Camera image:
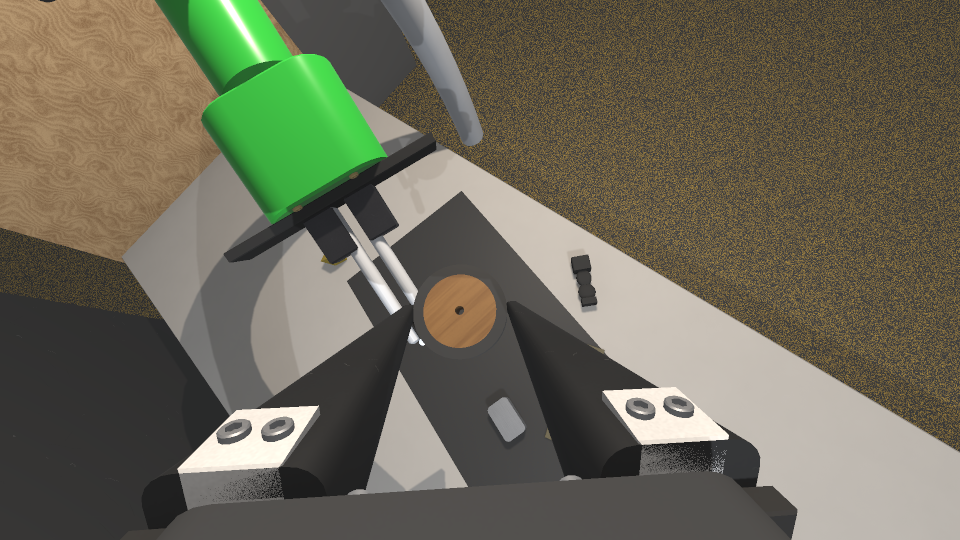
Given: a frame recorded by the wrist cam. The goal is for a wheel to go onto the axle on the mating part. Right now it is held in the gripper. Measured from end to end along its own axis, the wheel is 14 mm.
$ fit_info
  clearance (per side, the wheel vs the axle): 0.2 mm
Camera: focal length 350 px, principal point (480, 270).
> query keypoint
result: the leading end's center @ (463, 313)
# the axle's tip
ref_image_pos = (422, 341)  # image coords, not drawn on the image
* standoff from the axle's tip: 8 mm
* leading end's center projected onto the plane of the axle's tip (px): (463, 310)
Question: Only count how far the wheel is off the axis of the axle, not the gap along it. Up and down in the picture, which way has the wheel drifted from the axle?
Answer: Up
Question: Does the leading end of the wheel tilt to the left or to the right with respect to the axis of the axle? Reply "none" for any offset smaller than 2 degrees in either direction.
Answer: right
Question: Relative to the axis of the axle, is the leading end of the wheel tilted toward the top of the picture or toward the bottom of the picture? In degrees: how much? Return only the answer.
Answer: 17 degrees down
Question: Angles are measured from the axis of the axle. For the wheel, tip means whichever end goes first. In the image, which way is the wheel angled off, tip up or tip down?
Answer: Tip down
